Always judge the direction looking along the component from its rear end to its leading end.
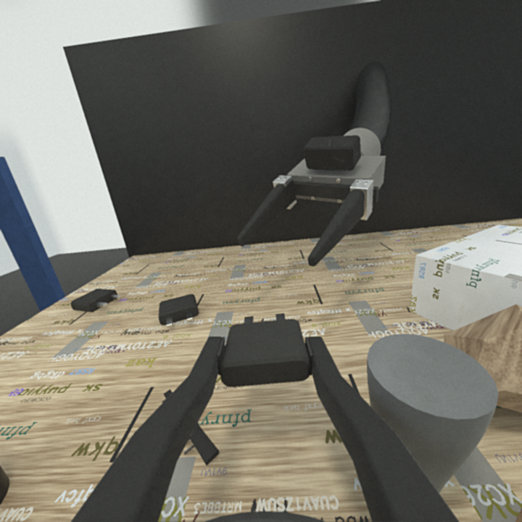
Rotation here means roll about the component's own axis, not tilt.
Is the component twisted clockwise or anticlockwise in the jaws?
Anticlockwise
